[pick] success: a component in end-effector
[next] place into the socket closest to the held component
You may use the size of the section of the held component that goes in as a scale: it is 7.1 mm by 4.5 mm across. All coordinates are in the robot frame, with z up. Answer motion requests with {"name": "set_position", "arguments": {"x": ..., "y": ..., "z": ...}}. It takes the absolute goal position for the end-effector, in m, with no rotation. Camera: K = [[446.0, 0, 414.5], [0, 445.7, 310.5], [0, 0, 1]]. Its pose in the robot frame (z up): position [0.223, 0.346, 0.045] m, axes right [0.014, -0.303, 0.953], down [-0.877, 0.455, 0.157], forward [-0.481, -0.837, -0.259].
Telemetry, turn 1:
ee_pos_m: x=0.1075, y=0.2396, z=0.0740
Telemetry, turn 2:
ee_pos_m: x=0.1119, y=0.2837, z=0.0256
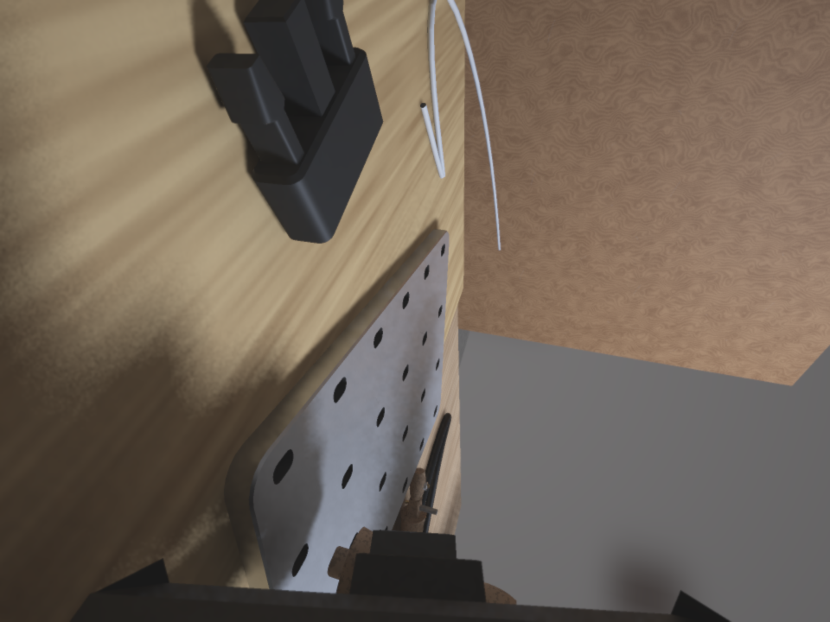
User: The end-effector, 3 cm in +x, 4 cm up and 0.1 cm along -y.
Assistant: {"name": "set_position", "arguments": {"x": 0.1419, "y": 0.2827, "z": 0.0656}}

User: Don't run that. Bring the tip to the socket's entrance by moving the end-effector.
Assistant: {"name": "set_position", "arguments": {"x": 0.1119, "y": 0.2861, "z": 0.0175}}

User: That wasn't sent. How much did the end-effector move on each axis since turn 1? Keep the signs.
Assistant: x=0.0044, y=0.0441, z=-0.0484
